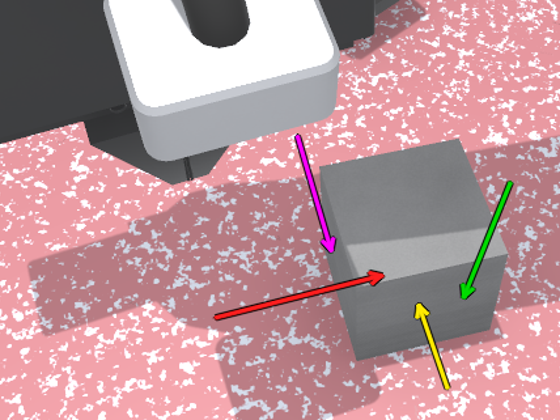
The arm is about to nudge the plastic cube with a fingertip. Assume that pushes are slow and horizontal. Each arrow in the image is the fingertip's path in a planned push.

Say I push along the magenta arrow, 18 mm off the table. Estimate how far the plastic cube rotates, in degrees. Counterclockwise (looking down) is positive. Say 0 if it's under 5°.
16
